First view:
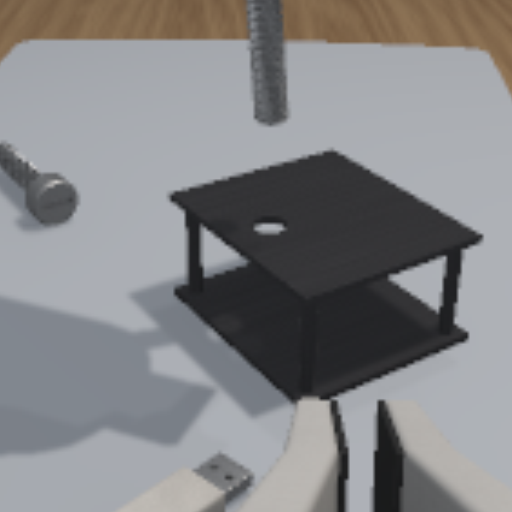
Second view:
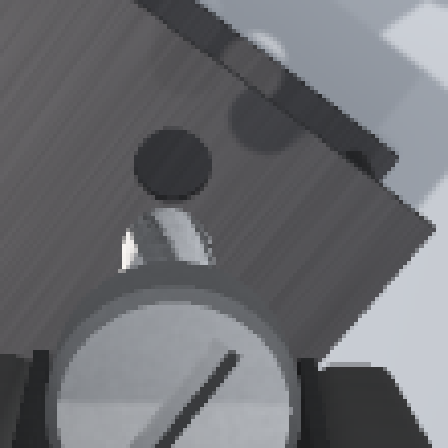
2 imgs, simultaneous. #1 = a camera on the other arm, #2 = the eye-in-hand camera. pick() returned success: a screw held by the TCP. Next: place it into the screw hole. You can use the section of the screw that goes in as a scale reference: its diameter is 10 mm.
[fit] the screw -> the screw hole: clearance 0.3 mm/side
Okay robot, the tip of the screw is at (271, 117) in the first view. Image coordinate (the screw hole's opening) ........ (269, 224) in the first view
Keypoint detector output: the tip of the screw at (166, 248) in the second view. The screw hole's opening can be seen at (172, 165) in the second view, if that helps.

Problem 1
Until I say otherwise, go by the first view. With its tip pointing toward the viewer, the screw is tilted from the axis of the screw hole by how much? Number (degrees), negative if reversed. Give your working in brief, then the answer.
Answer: If it were straight, the screw would be seen about 68° from end-on
It's seen about 61° from end-on
Its tail end leans 68 - 61 = 7° toward the viewer, so its tip points away from the viewer
=> -7
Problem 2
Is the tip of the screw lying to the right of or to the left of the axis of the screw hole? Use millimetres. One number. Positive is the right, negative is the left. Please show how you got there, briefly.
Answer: Tip at (271, 117), screw hole at (269, 224)
Gap along the axis ≈ 35.2 mm
Pushed straight in, it lands at (270, 225)
Its miss has a component of 0.8 px to the right
Scale that way ≈ 3.32 px/mm
Offset = 0.8 / 3.32 = 0.2 mm
=> 0.2
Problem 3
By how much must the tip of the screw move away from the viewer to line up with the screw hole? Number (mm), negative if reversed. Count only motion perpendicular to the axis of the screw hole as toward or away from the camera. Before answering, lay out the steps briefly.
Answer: The first view: tip at (271, 117), screw hole at (269, 224)
The second view: tip at (166, 248), screw hole at (172, 165)
Let g be the gap along the axis, d the offset away from the first view's camera, and s the offset to the right in the first view
s ≈ 0.2 mm
In the first view it looks 30.7 mm out along the axis: 0.88 g + 0.47 d = 30.7
In the second view it looks 9.5 mm out along the axis: 0.28 g + 0.9 d + 0.33 s = 9.5
Solving: g = 35.1 mm, d = -0.4 mm
=> 0.4
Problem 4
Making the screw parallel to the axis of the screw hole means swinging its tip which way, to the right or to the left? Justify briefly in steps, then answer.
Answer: Tip at (271, 117)
30 mm back along its center line: (265, 22)
If it were straight, that would be at (272, 17)
The difference has a component of 7.3 px to the left
At about 3.68 px/mm, that's 7.3 / 3.68 = 2.0 mm
Its tail end leans asin(2.0 / 30) = 4° that way, so its tip points to the right
=> Left
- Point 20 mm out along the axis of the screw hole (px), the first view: (270, 164)
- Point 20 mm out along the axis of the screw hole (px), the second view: (171, 211)
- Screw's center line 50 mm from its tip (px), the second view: (172, 372)
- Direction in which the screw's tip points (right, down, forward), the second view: [-0.01, -0.31, 0.95]
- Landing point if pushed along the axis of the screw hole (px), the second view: (169, 161)
